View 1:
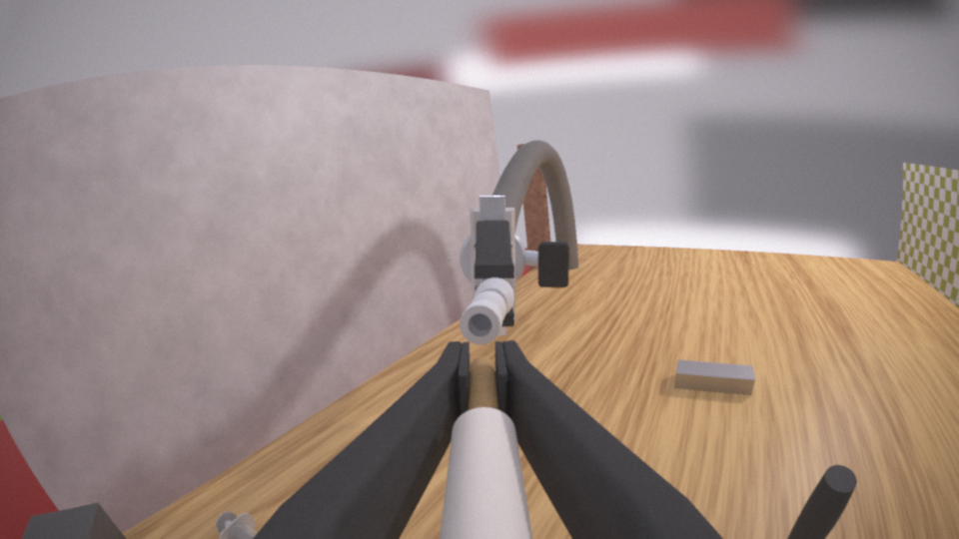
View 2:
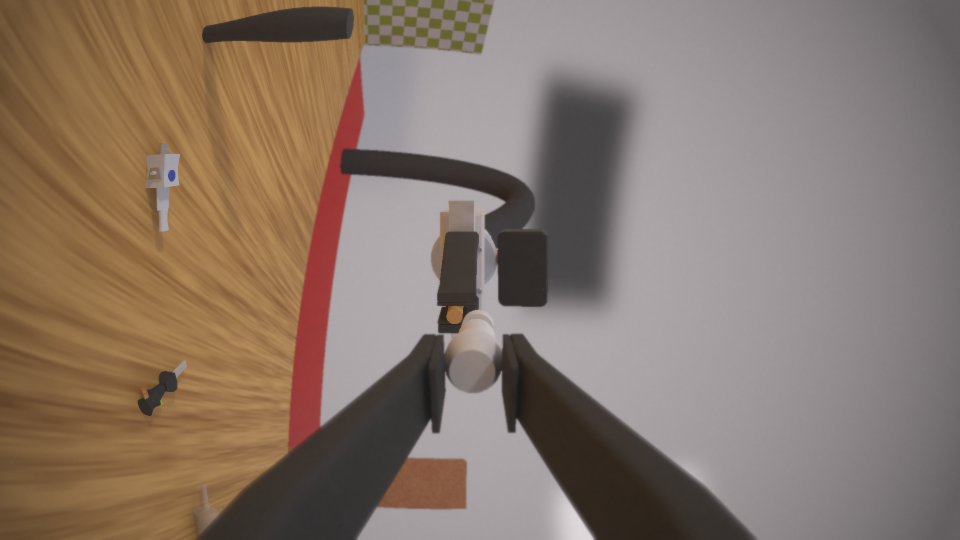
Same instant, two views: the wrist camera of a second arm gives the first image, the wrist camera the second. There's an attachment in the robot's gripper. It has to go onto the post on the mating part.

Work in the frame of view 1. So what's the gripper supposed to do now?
Swing the attachment's back end 7.6° left and 2.1° towards the camera, pivoting on its leading end. Move the attachment 0.6 mm right and 11.5 mm away from the camera. Then guide it straight on.
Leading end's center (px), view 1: [479, 325]
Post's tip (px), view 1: [482, 367]
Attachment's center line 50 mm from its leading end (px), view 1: [493, 299]
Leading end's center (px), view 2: [477, 325]
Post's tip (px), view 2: [454, 316]
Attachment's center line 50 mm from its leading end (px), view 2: [474, 354]
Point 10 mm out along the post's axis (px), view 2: [453, 323]
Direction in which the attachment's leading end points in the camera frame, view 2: [0.03, -0.08, 1.00]
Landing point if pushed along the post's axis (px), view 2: [477, 317]
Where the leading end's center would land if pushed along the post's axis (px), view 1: [479, 335]
